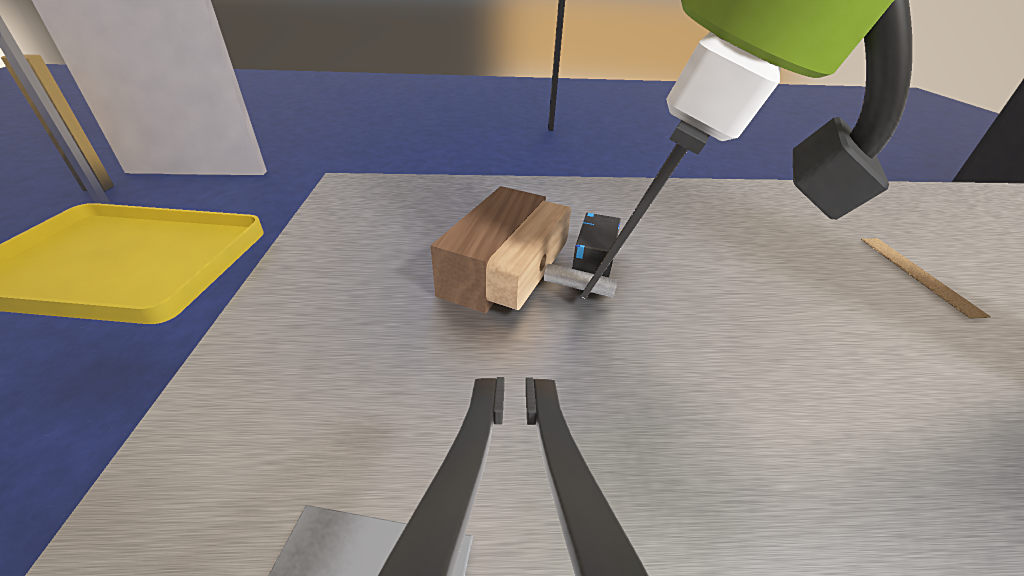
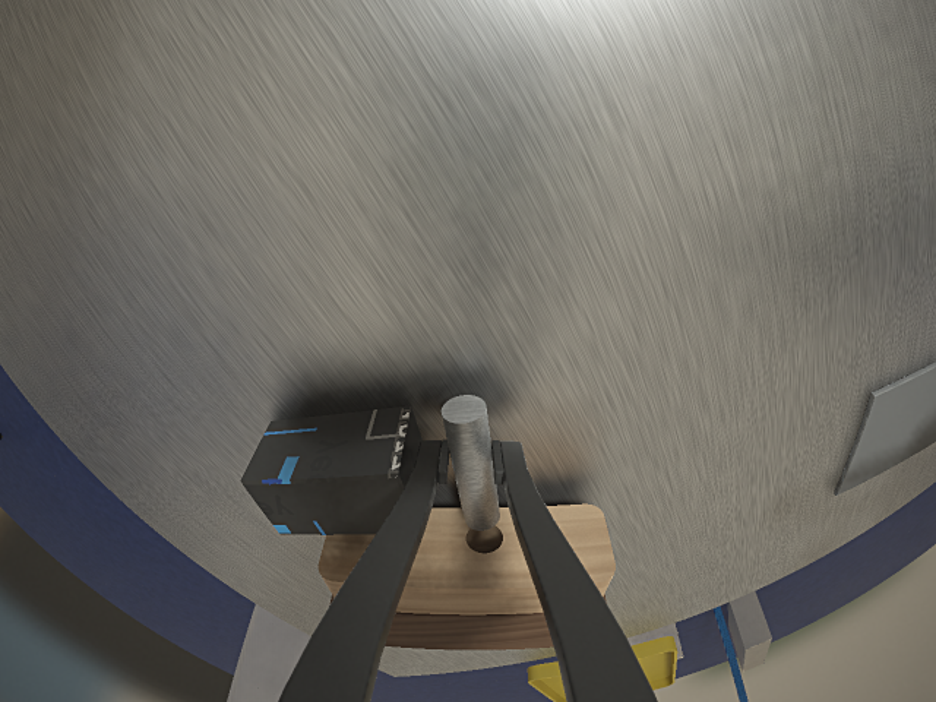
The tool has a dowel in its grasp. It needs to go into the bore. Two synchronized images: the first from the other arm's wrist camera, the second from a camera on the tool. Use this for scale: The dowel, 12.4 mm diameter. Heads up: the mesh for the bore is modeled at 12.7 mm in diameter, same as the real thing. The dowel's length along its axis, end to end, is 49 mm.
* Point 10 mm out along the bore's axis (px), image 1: (556, 266)
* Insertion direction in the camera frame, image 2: [0.03, 0.85, 0.53]
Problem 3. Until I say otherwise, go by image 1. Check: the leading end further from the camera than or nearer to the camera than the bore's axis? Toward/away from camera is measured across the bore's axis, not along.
Further
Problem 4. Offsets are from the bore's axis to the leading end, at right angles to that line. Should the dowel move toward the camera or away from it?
toward
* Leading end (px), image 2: (482, 516)
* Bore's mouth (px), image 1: (542, 262)
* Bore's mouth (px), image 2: (484, 537)
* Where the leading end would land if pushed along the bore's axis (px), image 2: (482, 521)
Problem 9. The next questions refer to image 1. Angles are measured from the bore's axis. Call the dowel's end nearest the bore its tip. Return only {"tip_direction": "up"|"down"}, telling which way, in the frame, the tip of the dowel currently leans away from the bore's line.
{"tip_direction": "down"}
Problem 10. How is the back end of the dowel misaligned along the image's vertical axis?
Tilted up
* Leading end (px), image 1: (546, 271)
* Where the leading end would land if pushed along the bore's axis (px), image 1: (542, 270)
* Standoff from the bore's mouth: 3 mm
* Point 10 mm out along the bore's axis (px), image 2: (484, 521)
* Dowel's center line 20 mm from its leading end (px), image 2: (475, 478)
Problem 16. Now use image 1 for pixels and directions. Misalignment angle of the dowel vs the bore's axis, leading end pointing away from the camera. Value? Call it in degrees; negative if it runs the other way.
-5
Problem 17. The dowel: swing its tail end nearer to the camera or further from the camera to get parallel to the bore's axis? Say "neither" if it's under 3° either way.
Nearer
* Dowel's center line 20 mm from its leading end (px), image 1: (574, 278)
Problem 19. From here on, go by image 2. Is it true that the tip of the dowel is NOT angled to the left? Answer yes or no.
yes
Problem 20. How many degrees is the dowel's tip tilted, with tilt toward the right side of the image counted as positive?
5°
